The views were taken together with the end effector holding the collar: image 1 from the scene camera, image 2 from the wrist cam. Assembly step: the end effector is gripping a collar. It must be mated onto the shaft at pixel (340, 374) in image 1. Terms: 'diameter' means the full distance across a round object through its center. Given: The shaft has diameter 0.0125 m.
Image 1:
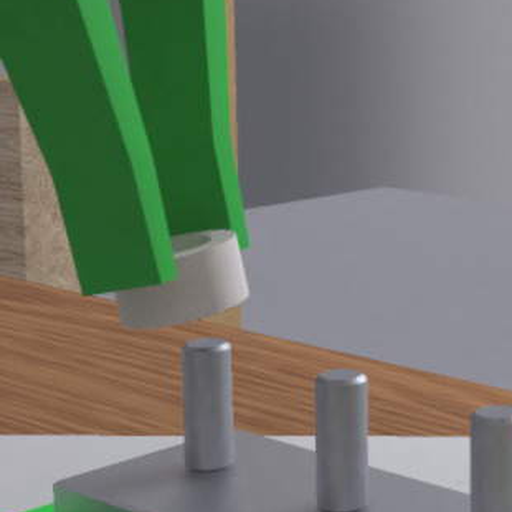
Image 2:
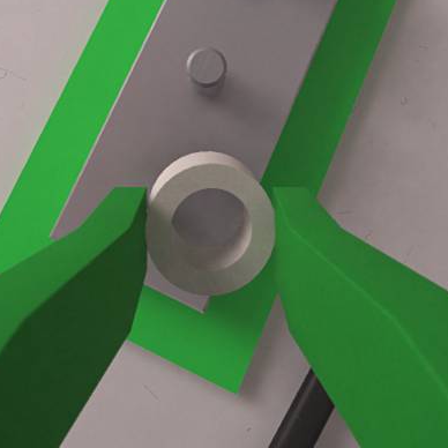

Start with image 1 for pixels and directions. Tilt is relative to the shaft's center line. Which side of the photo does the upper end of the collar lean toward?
The left.
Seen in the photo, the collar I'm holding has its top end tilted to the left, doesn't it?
Yes
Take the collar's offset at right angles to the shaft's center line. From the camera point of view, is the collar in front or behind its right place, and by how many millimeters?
Behind, 17 mm
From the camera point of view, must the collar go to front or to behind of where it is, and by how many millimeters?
To front, 17 mm
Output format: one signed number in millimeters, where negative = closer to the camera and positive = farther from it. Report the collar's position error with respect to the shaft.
17
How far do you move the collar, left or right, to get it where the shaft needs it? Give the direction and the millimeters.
36 mm right
